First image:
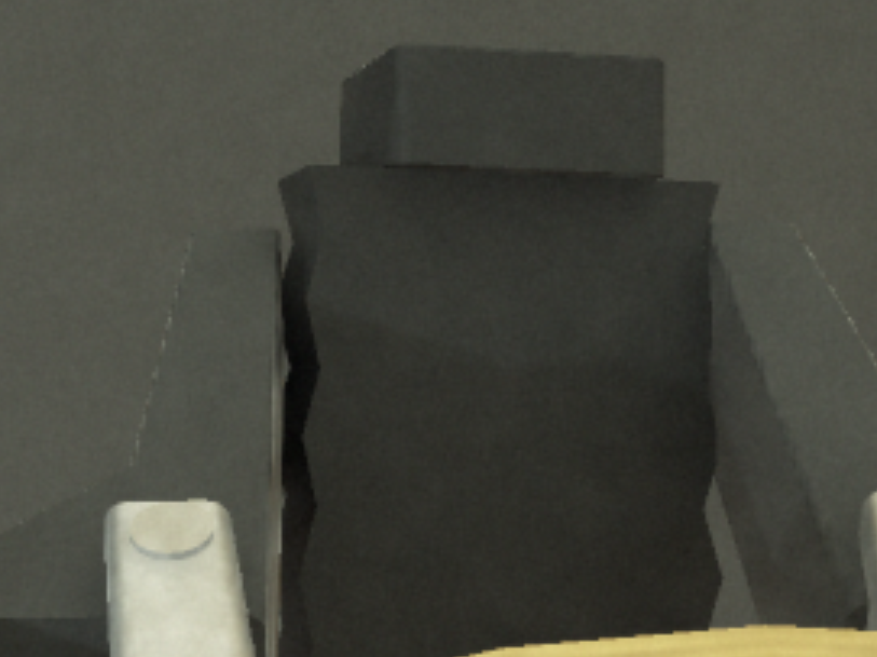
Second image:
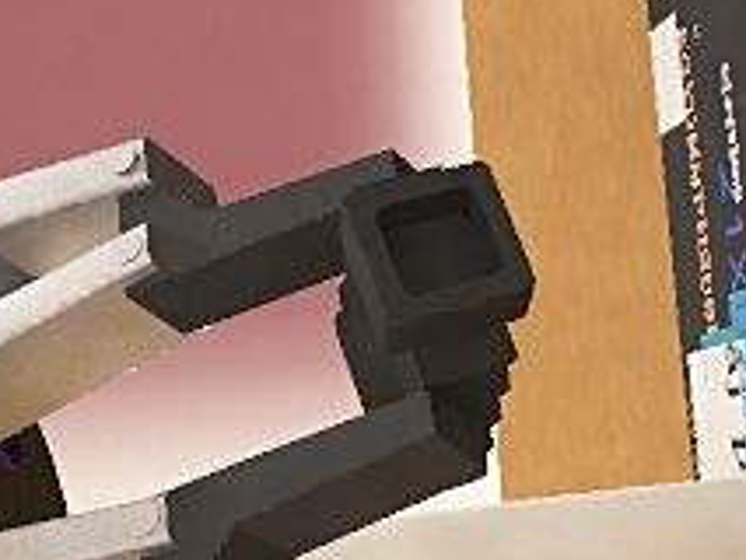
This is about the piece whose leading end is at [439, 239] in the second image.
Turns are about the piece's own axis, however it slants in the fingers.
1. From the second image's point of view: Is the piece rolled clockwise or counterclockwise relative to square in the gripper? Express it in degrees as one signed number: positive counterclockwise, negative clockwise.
11
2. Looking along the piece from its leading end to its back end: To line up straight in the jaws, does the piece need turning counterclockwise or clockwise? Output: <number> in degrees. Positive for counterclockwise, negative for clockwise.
-11
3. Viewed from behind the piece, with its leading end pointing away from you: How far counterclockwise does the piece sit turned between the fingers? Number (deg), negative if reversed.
-11
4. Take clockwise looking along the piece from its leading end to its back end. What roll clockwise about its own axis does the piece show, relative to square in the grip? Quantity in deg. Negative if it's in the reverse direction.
-11
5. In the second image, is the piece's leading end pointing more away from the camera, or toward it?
toward
